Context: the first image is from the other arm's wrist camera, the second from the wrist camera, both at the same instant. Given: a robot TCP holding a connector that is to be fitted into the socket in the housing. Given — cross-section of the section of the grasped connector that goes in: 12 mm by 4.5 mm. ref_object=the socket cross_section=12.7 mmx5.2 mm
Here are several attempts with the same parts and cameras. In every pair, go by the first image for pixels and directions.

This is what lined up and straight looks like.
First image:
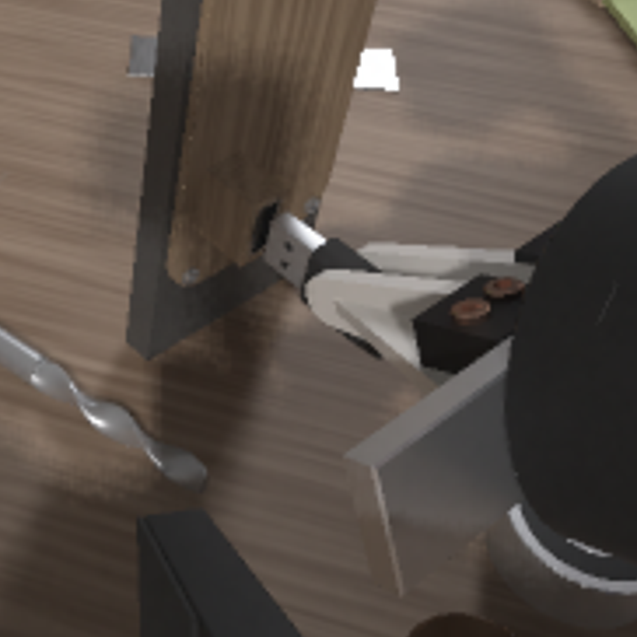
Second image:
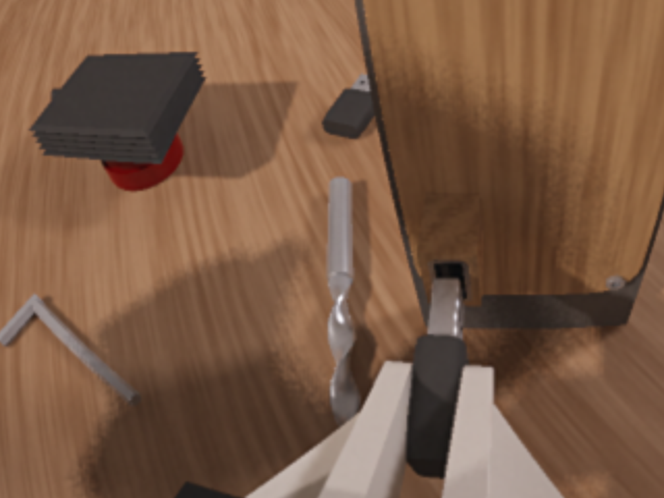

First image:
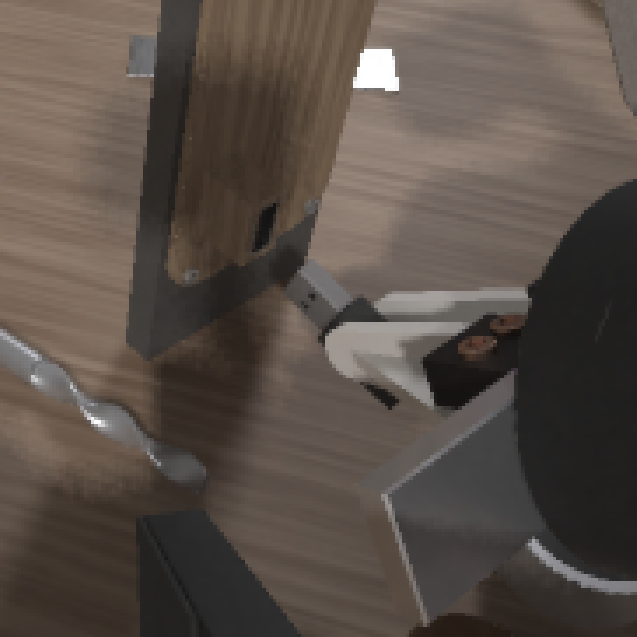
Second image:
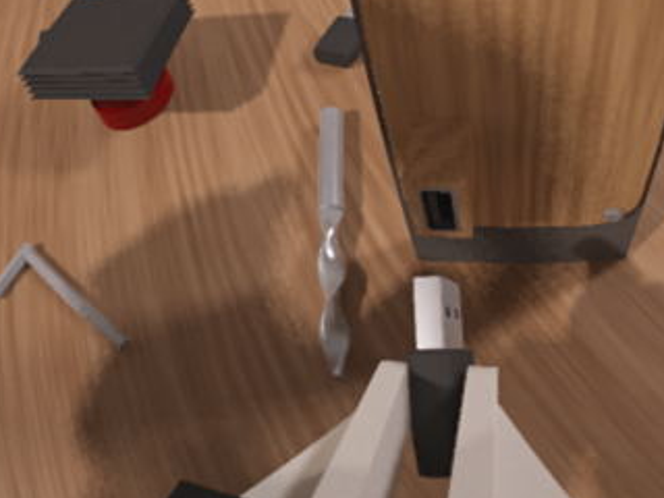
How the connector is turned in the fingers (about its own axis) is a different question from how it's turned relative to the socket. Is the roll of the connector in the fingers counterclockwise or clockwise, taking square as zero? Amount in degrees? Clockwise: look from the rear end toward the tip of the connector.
9° counterclockwise
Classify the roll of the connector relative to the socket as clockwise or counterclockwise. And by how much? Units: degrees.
10° counterclockwise
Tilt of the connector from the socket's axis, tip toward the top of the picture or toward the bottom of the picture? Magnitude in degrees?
7° up
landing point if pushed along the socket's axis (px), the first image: (260, 245)

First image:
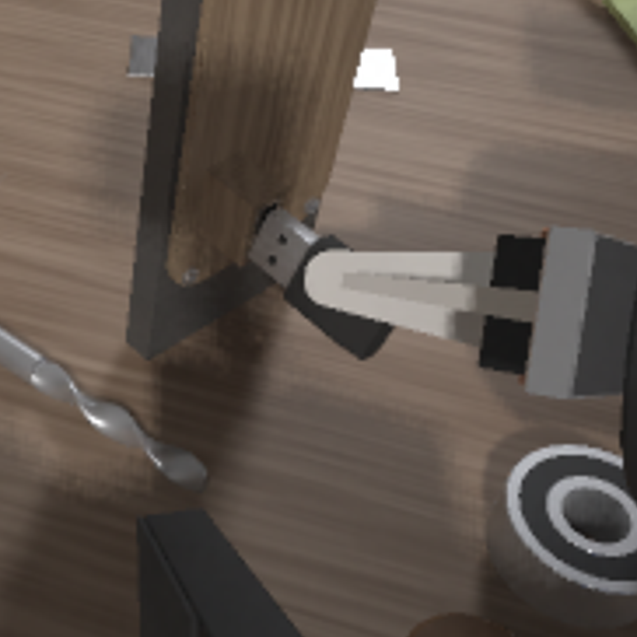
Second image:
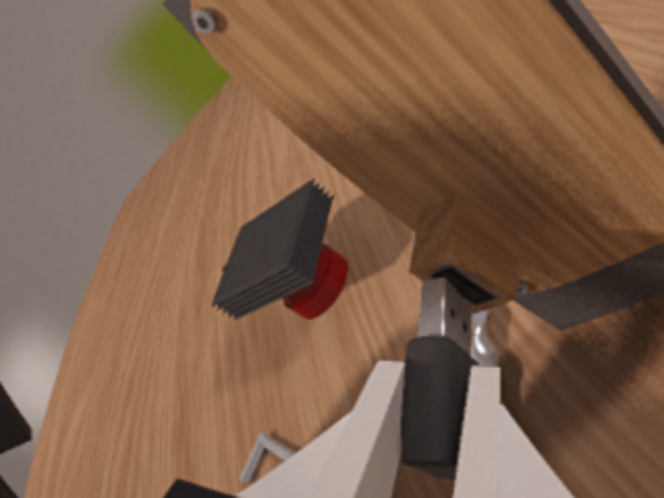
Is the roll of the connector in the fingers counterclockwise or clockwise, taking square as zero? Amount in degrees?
19° counterclockwise
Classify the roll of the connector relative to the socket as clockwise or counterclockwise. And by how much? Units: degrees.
18° clockwise
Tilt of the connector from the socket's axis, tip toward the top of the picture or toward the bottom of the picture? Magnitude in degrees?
1° up
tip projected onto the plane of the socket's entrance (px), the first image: (257, 226)

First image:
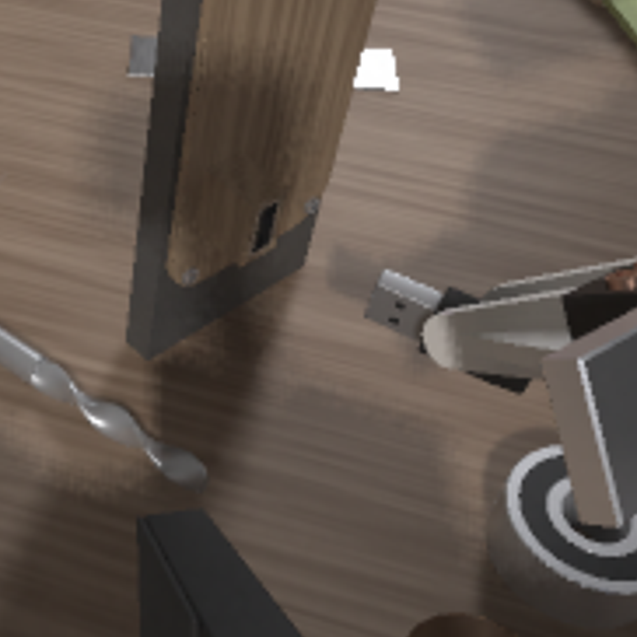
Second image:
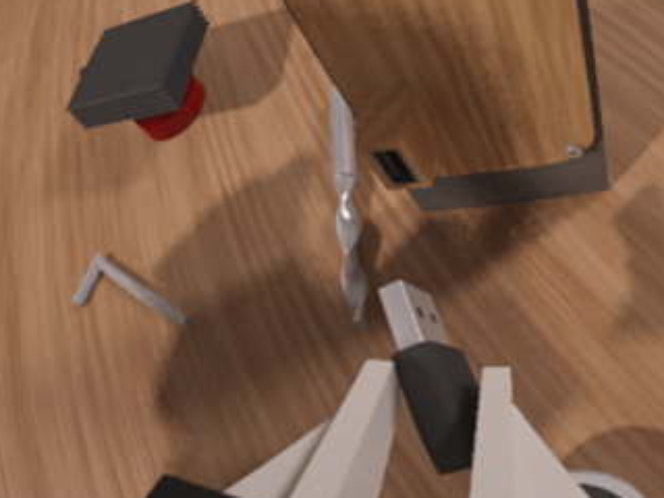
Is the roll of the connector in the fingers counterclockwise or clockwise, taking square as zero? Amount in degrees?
18° counterclockwise
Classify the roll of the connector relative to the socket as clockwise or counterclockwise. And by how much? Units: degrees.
7° counterclockwise
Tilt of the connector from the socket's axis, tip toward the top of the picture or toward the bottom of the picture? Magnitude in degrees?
14° down
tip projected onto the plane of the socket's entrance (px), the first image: (278, 219)
